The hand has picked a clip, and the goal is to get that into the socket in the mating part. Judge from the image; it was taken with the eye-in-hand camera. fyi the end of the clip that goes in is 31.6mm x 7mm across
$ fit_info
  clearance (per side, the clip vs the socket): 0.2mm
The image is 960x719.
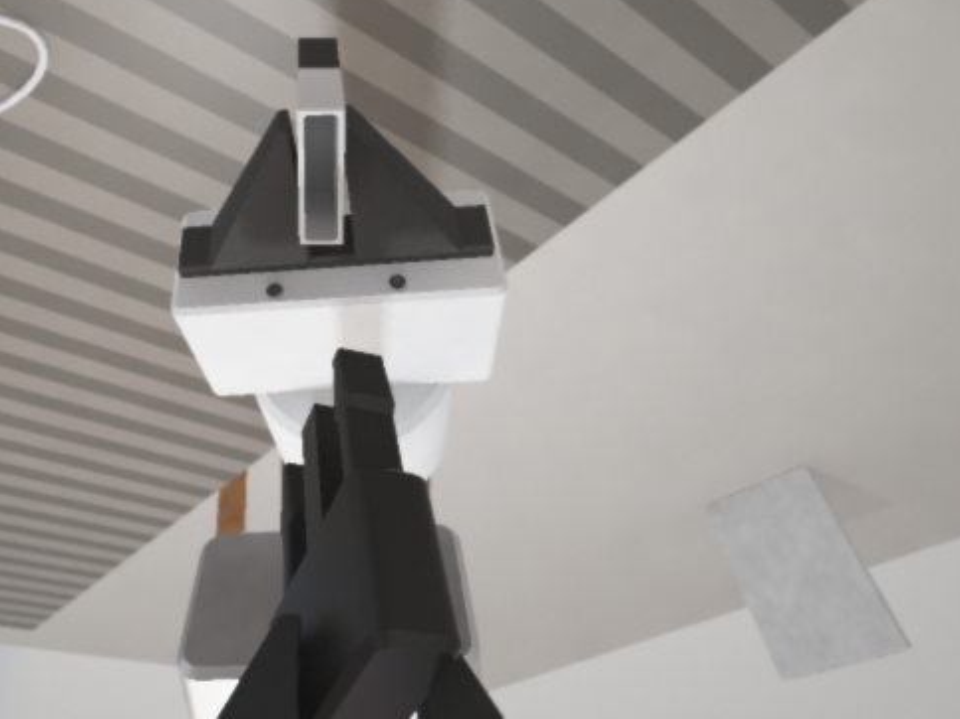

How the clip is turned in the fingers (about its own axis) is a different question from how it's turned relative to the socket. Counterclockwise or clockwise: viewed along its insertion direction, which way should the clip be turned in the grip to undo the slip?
It should be turned counterclockwise in the grip.
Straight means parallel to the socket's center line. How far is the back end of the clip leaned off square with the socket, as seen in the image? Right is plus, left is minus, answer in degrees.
2°
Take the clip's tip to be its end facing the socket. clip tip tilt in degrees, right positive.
-2
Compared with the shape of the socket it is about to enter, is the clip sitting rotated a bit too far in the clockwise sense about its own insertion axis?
Yes
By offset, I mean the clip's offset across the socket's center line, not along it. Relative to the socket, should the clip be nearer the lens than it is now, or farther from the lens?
Nearer
